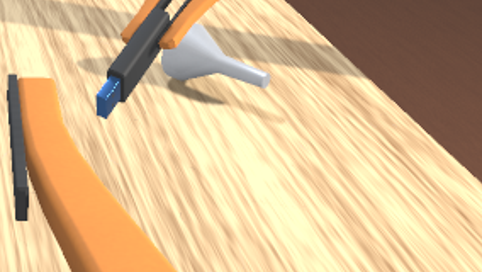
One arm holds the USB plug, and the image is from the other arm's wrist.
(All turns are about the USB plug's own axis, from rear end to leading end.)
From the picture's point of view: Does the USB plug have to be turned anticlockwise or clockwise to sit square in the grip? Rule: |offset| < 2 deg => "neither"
Anticlockwise
